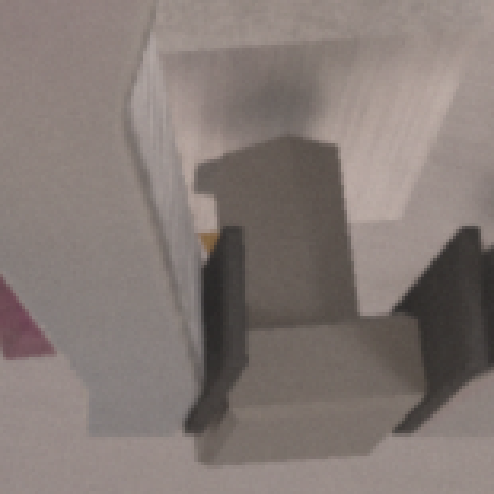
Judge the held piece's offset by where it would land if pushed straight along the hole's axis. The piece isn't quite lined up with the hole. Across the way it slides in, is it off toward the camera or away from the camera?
toward
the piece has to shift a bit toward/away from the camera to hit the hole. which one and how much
away, 10.0 mm
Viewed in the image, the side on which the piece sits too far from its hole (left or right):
Right
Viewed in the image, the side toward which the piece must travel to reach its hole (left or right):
Left
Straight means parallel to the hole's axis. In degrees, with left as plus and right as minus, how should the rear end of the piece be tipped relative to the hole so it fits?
+3°
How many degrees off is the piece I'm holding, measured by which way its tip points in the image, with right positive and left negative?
-3°
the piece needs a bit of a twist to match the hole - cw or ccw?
ccw
